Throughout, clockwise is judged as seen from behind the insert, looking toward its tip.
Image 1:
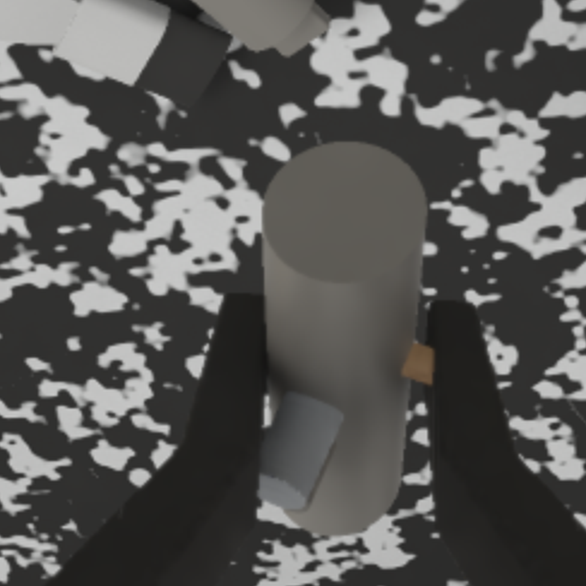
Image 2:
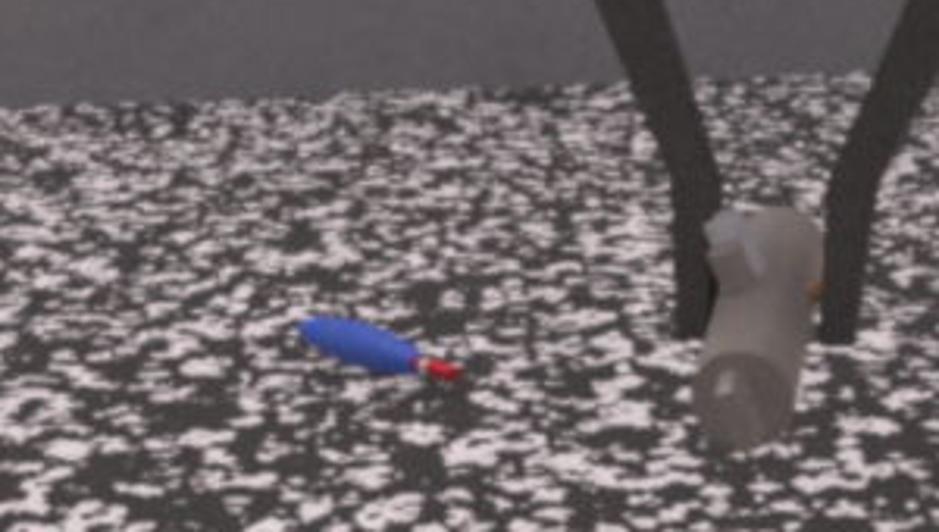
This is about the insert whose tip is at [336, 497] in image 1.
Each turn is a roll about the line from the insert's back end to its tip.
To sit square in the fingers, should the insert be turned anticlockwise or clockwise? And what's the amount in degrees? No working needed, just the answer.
21° anticlockwise
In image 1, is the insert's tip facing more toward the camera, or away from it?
away
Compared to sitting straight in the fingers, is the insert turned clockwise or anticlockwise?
clockwise
